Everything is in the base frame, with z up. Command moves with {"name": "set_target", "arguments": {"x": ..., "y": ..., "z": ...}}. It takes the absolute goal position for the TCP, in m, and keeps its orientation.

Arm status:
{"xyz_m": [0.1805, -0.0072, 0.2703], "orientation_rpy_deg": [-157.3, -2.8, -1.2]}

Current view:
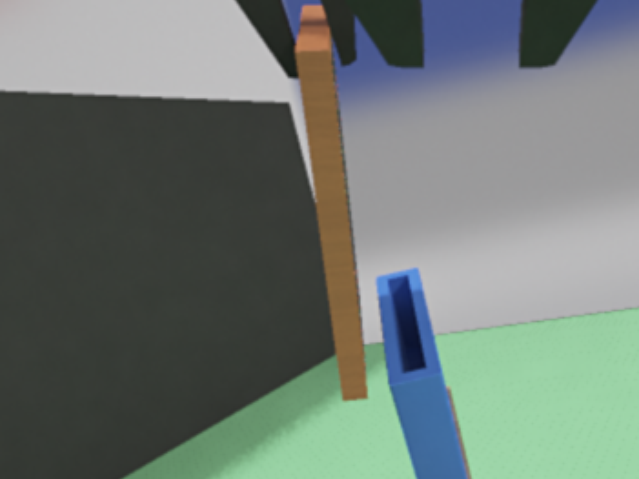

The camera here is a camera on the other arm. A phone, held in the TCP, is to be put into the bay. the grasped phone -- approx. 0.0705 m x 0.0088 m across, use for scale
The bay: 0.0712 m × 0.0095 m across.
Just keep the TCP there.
{"name": "set_target", "arguments": {"x": 0.1805, "y": -0.0072, "z": 0.2703}}
